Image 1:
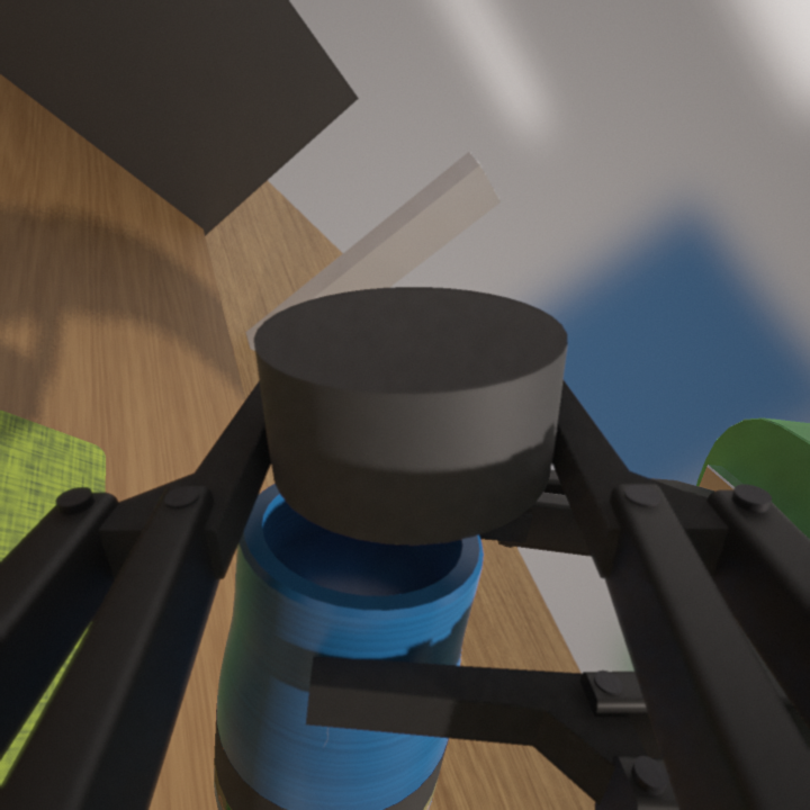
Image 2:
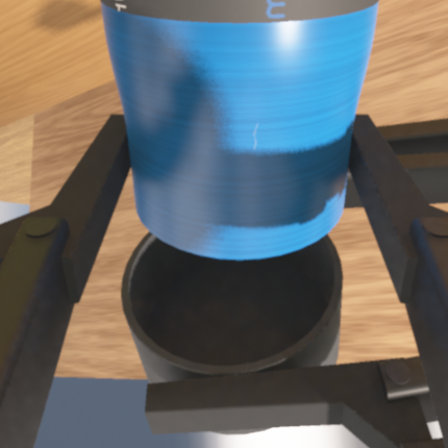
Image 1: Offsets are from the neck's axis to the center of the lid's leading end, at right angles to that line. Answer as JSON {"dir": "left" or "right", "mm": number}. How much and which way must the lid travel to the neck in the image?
{"dir": "left", "mm": 7}
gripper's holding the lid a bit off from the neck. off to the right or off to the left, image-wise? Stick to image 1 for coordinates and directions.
to the right
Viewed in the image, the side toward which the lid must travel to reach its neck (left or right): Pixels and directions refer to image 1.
Left
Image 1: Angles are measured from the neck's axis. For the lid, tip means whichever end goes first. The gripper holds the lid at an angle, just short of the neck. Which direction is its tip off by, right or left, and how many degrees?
Right, 9 degrees
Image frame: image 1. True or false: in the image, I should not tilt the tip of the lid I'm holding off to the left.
False
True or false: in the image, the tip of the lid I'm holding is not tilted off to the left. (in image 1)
True
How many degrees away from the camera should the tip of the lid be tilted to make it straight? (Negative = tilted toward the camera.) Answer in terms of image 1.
-6°
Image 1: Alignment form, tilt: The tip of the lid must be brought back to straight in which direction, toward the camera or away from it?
The tip must be brought back 6° toward the camera.
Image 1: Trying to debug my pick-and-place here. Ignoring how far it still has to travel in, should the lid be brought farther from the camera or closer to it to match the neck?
Closer
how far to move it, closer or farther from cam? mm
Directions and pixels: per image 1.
closer, 3 mm
